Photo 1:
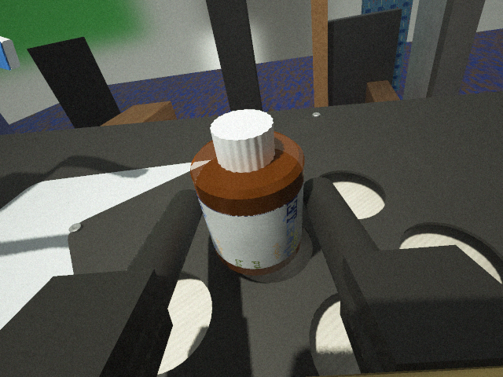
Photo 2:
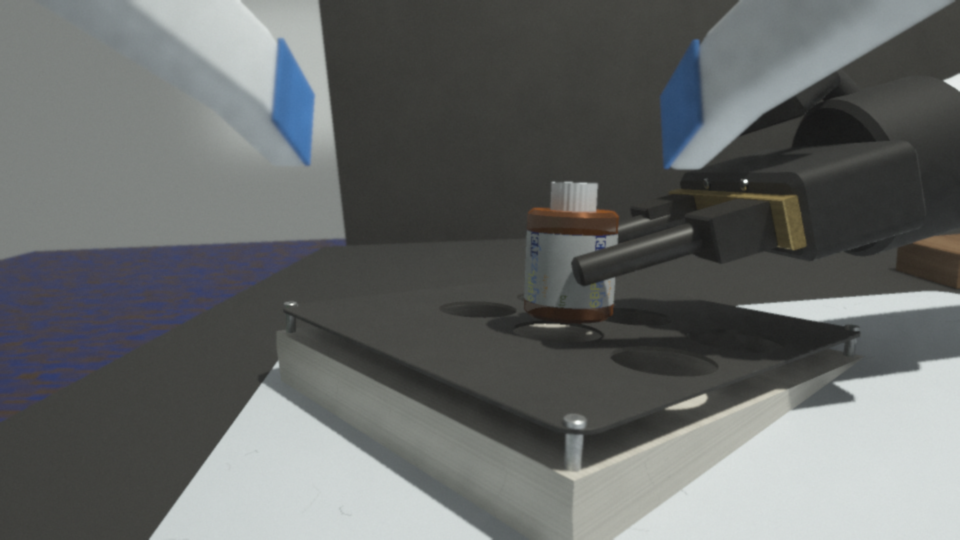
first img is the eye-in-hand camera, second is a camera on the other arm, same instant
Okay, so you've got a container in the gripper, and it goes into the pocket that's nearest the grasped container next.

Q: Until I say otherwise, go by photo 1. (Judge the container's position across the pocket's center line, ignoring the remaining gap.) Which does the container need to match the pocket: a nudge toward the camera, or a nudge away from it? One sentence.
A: It needs a nudge away from the camera.

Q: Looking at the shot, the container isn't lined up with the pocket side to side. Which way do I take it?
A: Right

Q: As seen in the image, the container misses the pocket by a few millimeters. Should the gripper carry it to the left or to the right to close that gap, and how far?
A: To the right, 5.7 mm
